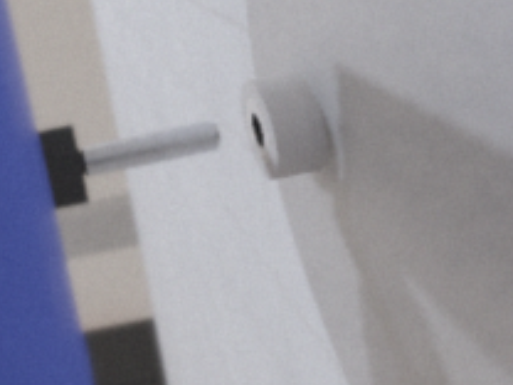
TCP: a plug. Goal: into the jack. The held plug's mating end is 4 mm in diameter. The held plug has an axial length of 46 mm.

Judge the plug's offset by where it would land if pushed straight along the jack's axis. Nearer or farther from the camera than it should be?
farther
